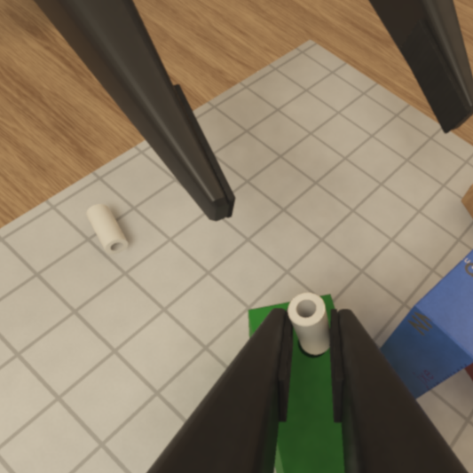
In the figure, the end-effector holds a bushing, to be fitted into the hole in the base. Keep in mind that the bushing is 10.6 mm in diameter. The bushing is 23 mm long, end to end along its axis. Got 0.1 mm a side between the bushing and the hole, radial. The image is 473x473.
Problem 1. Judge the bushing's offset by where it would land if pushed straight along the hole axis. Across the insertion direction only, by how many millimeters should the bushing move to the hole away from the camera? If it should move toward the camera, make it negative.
+1.8 mm
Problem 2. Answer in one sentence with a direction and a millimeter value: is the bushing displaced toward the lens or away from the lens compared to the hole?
It is displaced 1.8 mm toward the lens.
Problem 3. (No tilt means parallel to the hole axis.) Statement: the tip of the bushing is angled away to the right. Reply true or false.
true
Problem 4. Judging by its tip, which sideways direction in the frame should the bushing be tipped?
Left
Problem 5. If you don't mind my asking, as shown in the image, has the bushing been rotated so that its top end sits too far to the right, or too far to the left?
Its top end sits 14° too far to the left.
